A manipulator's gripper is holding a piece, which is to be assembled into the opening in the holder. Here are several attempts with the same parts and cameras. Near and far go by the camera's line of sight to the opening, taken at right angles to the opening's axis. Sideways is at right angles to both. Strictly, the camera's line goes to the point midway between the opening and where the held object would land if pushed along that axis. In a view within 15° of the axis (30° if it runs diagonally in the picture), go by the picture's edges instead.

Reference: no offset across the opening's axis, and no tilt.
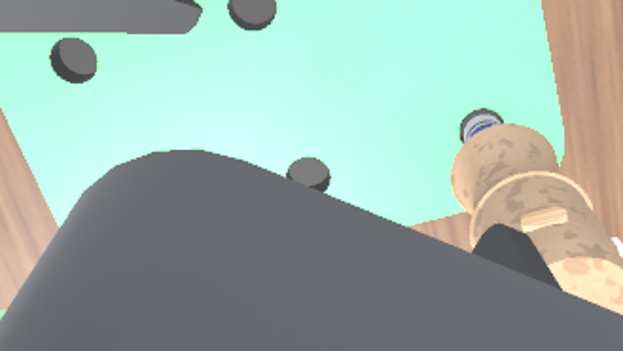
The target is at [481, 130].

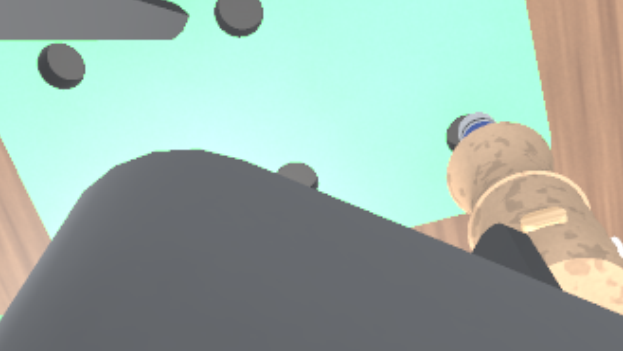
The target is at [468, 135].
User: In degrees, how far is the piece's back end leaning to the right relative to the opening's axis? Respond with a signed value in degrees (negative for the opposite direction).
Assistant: 1

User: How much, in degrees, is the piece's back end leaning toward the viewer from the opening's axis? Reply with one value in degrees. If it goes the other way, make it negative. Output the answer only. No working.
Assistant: -1

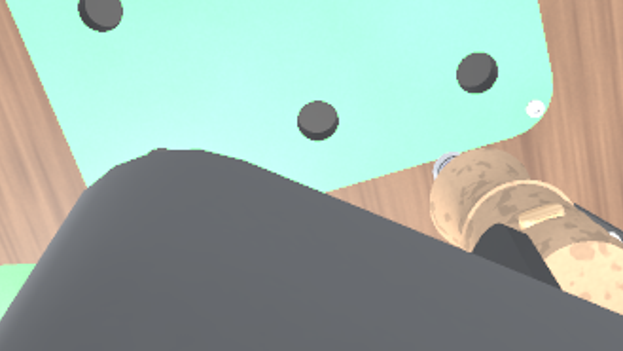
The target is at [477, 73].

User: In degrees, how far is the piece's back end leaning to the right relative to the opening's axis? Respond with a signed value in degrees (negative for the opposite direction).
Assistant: 3

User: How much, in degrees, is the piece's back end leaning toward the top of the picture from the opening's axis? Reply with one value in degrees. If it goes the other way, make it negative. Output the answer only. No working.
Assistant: 4

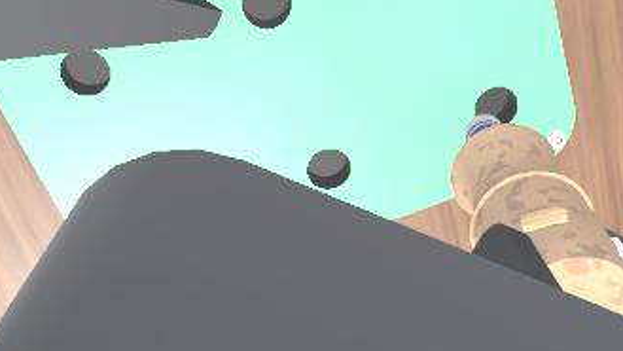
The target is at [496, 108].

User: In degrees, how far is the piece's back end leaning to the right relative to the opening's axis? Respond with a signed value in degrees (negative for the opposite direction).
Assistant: -7

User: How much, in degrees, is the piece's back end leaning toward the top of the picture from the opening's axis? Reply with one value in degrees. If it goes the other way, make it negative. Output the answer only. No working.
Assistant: 2

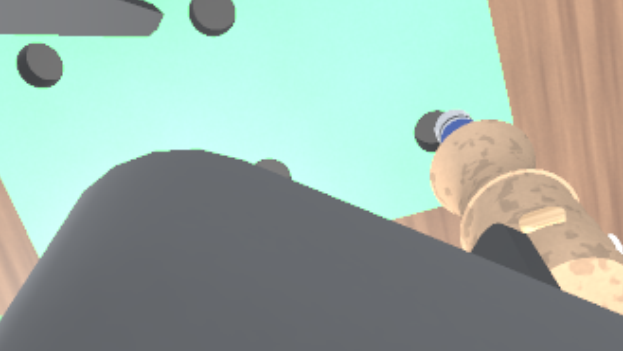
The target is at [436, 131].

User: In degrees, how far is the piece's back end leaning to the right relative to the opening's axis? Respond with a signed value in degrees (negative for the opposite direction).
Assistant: 3

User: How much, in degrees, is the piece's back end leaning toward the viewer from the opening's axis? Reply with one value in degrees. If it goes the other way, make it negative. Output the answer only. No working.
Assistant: -5

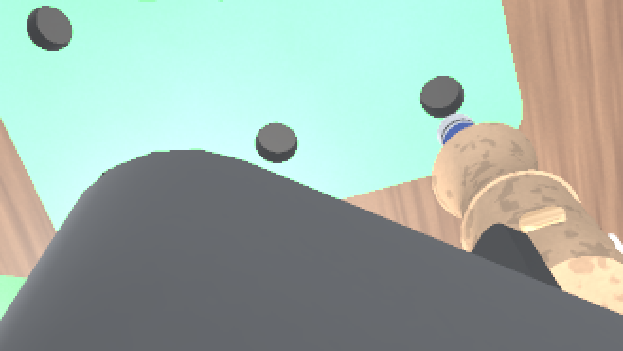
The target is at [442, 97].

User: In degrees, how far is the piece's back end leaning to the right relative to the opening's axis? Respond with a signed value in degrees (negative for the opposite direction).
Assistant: 5

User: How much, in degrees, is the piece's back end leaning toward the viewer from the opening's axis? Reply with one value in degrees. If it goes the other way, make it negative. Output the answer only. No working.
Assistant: -2

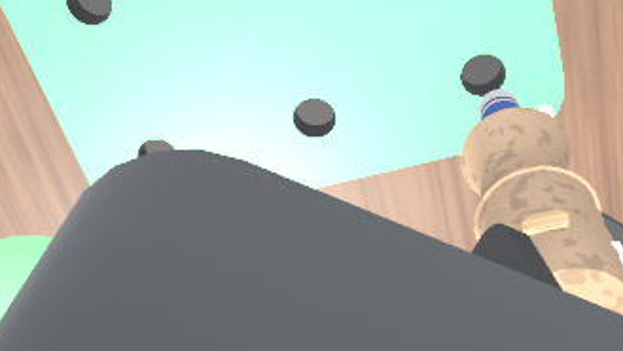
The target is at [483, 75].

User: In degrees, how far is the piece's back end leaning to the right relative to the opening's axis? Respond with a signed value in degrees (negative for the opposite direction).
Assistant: 0

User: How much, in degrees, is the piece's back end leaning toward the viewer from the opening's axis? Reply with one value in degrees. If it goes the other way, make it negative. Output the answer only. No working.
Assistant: 0

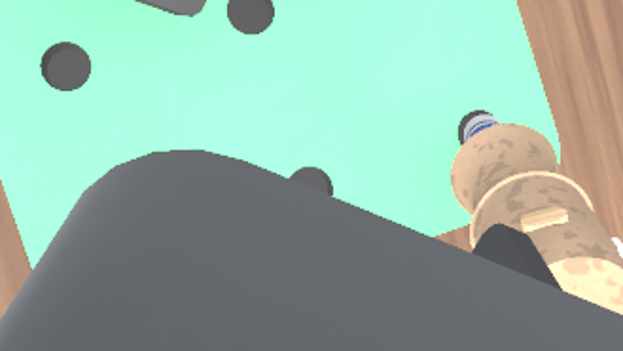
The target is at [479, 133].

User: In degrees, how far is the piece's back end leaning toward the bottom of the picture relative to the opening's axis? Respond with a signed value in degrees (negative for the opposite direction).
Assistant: 22

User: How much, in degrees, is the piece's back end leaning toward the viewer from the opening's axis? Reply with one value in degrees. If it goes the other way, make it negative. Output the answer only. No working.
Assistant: 14
